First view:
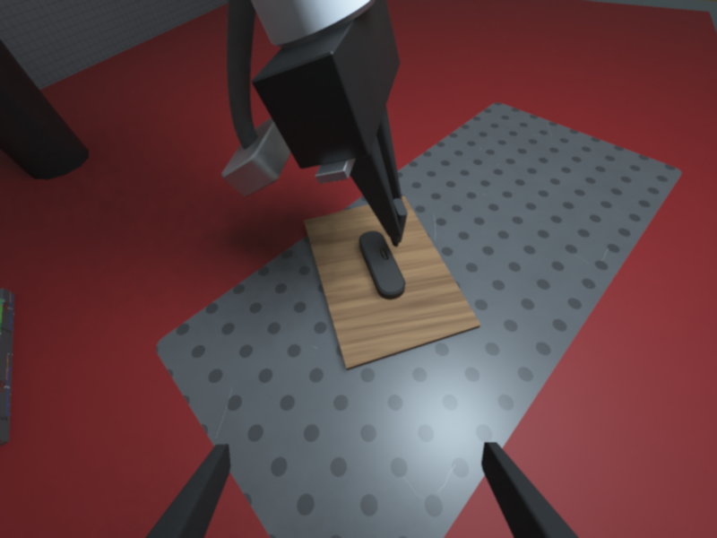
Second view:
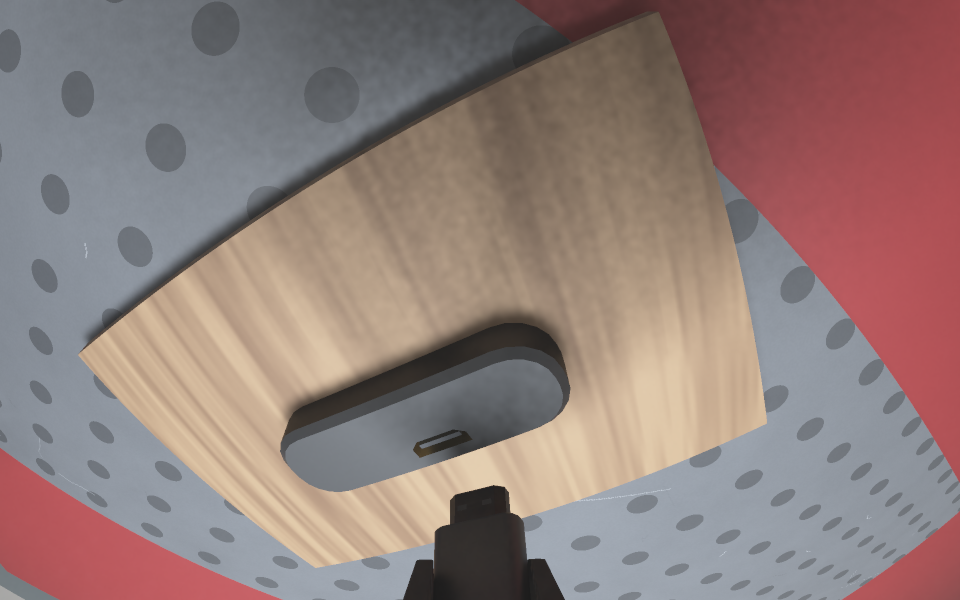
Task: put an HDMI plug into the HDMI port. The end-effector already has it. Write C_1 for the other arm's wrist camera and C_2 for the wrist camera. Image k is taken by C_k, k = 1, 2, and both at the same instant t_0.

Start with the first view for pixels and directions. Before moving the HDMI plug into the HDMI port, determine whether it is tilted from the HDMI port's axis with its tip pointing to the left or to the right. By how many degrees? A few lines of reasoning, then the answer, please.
Tip at (393, 241)
30 mm back along its center line: (397, 219)
If it were straight, that would be at (395, 219)
The difference has a component of 2.4 px to the right
At about 1.16 px/mm, that's 2.4 / 1.16 = 2.1 mm
Its back end leans asin(2.1 / 30) = 4° that way, so its tip points to the left
Answer: Left, 4°

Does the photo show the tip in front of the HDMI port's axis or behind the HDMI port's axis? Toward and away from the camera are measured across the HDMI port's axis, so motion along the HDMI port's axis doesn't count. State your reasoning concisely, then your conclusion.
The first view: tip at (393, 241), HDMI port at (383, 254)
The second view: tip at (477, 493), HDMI port at (440, 442)
Let g be the gap along the axis, d the offset away from the first view's camera, and s the offset to the right in the first view
s ≈ 8.5 mm
In the first view it looks 12.2 mm out along the axis: 0.62 g + 0.79 d - 0.02 s = 12.2
In the second view it looks 11.8 mm out along the axis: 0.74 g - 0.11 d + 0.66 s = 11.8
Solving: g = 9.6 mm, d = 8.1 mm
Answer: Behind
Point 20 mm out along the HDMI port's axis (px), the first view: (384, 240)
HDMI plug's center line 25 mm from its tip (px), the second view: (480, 590)
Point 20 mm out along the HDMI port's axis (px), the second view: (436, 511)
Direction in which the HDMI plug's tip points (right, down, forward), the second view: [-0.03, -0.58, 0.81]
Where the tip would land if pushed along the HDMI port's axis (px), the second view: (477, 463)
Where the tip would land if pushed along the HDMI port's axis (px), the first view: (393, 247)

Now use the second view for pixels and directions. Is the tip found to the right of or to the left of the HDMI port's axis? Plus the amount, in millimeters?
Right, 9.2 mm
